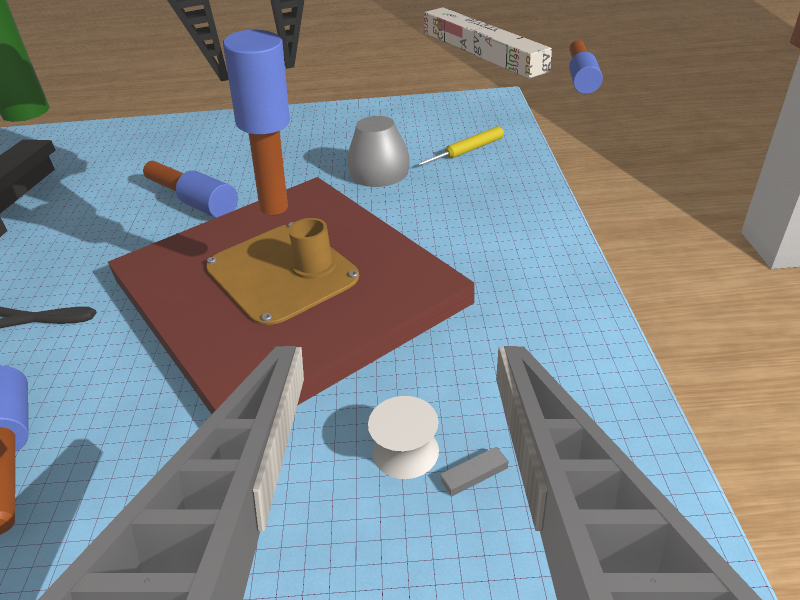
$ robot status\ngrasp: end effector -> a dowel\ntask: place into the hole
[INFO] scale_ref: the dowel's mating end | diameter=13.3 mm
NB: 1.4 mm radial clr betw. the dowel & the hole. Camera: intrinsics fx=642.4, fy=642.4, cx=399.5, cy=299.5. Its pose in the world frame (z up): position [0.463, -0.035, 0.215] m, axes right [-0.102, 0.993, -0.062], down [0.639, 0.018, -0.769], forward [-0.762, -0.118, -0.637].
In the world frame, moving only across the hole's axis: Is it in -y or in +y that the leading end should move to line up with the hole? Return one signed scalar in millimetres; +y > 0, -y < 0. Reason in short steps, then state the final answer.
Move right ≈ 14.2 mm, along [-0.33, 0.94, 0.00]
Move away from the camera ≈ 7.9 mm, along [-0.94, -0.33, 0.00]
y: 14.2 × 0.94 + 7.9 × -0.33 = 10.7 mm
Answer: 10.7
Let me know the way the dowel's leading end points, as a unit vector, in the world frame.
[-0.05, -0.10, -0.99]
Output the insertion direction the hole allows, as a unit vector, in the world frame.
[0.00, 0.00, -1.00]
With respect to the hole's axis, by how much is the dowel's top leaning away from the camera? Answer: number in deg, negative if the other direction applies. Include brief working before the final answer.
If it were straight, the dowel would be seen about 60° from end-on
It's seen about 55° from end-on
Its top leans 60 - 55 = 5° toward the camera, so its leading end points away from the camera
Answer: -5
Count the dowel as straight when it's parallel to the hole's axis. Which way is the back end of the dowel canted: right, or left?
It's canted right.
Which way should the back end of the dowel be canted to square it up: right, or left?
It should be canted left.
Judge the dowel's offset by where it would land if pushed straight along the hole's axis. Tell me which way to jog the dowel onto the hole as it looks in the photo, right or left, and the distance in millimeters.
Right, 14.2 millimeters
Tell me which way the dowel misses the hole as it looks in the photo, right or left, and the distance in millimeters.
Left, 14.2 millimeters
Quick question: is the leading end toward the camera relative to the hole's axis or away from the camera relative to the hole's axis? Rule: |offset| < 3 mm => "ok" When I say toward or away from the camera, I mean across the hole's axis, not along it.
toward
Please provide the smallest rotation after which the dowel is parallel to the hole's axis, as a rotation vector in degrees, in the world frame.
[6, -3, 0]
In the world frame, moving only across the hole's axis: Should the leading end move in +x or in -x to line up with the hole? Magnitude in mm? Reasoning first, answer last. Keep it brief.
Move right ≈ 14.2 mm, along [-0.33, 0.94, 0.00]
Move away from the camera ≈ 7.9 mm, along [-0.94, -0.33, 0.00]
x: 14.2 × -0.33 + 7.9 × -0.94 = -12.1 mm
Answer: -x, 12.1 mm
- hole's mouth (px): (307, 228)
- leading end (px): (274, 209)
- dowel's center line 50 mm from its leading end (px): (261, 111)
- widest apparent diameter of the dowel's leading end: 21 px
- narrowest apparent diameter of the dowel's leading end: 12 px
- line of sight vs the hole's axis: 58 degrees
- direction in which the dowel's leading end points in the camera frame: [-0.03, 0.73, 0.69]
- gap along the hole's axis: 18.4 mm
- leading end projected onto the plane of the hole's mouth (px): (280, 241)
